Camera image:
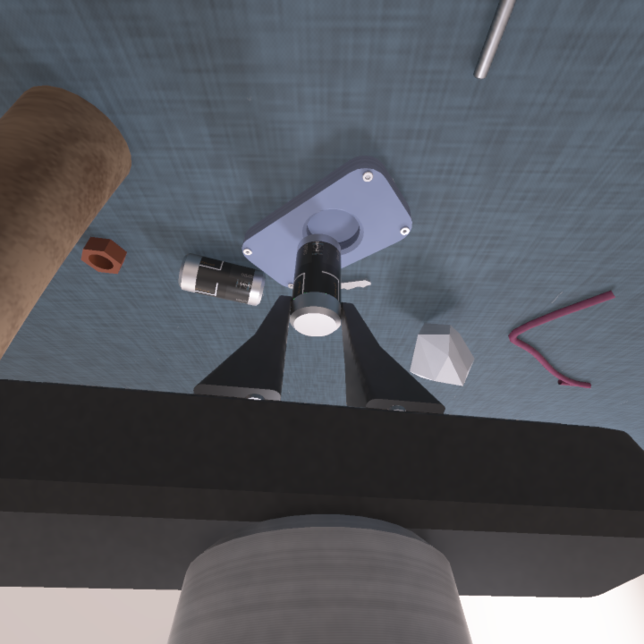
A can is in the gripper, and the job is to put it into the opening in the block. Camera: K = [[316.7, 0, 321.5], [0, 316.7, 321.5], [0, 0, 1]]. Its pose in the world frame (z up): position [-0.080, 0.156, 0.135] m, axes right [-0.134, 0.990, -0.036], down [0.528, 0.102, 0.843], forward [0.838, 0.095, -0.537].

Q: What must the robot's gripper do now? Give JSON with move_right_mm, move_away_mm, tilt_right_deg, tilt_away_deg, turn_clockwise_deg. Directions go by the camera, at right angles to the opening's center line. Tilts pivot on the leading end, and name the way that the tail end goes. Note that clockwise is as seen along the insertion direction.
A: {"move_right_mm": 6.7, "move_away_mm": -4.4, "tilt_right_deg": 0, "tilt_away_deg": 1, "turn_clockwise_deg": 0}

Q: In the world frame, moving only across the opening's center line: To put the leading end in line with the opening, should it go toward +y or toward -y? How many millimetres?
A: +y, 6.2 mm

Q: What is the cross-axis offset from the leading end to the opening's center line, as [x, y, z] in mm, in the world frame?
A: [-5.1, 6.2, 0.0]

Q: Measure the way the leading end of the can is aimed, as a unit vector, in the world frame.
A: [0.02, 0.00, -1.00]

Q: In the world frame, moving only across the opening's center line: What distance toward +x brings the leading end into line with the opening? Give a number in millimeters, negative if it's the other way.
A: -5.1

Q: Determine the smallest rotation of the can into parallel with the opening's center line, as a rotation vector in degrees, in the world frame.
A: [0, 1, 0]

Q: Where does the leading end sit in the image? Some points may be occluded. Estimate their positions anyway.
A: [319, 248]

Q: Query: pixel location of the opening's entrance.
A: [332, 234]

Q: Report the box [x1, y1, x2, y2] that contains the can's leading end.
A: [301, 234, 337, 260]

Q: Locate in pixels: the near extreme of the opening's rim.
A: [334, 211]

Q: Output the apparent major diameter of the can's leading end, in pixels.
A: 36 px

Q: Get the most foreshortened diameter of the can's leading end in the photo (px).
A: 27 px

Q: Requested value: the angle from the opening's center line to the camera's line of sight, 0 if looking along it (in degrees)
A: 42°

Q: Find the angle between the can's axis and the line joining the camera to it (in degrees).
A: 43°

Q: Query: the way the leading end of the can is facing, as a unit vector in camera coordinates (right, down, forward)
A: [0.03, -0.83, 0.55]

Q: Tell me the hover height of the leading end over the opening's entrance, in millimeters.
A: 5.9 mm

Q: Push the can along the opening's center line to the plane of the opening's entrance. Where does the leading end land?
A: [319, 240]
